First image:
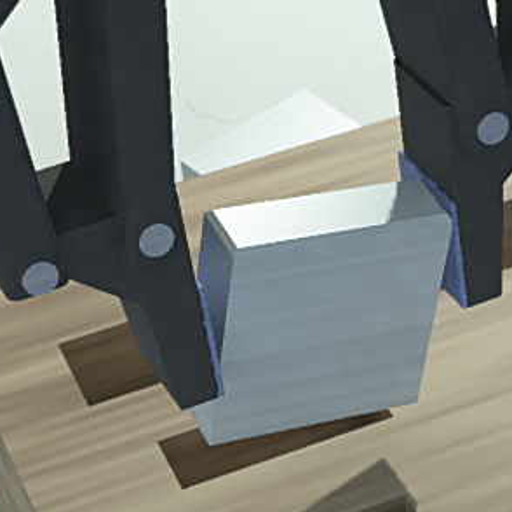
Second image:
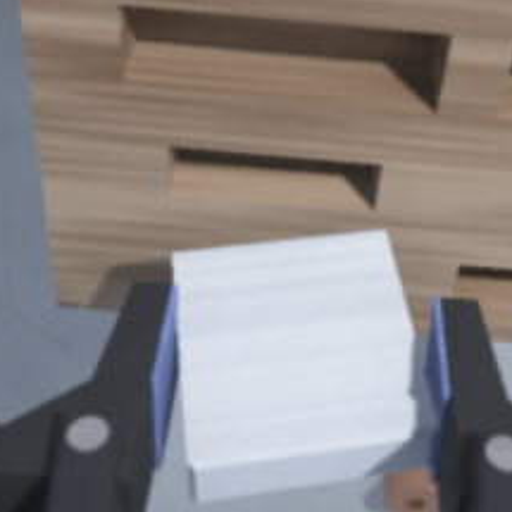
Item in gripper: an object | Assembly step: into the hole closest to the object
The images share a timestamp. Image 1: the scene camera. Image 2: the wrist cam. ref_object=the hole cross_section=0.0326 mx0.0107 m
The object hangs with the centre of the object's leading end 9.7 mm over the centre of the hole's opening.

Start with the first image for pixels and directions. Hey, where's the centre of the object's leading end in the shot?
(300, 405)

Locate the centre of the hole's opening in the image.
(275, 429)

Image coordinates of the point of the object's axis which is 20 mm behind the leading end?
(318, 293)

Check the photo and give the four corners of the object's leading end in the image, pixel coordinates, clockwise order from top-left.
(189, 406), (383, 368), (408, 404), (212, 445)

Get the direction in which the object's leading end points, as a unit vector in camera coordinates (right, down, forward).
[-0.18, 0.75, 0.63]

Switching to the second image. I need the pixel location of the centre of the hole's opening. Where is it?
(273, 179)

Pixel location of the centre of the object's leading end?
(279, 257)

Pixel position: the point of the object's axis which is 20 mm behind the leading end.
(299, 374)

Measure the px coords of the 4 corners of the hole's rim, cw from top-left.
(168, 146), (382, 164), (374, 211), (168, 194)

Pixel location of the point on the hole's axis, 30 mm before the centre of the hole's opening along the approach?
(256, 345)

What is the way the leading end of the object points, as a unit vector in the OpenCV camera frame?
[-0.18, -0.64, 0.75]

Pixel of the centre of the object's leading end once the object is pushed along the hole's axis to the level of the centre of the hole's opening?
(283, 209)

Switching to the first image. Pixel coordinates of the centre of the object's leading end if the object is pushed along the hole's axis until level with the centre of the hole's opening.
(305, 454)

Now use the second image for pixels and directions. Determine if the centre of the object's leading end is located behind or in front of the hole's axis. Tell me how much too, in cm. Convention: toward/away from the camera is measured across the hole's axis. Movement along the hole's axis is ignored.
0.7 cm behind

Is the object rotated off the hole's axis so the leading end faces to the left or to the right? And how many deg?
12 degrees left

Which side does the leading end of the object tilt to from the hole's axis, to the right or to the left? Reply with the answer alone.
Left

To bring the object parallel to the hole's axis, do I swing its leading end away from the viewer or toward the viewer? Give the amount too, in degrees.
1 degree away

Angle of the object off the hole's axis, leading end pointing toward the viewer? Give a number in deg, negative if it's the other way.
1

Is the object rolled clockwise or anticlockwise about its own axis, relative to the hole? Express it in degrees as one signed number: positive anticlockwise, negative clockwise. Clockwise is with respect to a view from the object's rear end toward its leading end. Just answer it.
2

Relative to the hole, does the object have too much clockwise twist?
No.

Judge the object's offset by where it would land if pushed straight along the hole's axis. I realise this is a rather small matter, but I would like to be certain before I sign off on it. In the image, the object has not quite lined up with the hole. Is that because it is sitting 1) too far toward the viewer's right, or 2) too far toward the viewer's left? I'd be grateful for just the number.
1

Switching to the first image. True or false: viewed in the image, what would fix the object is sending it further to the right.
False
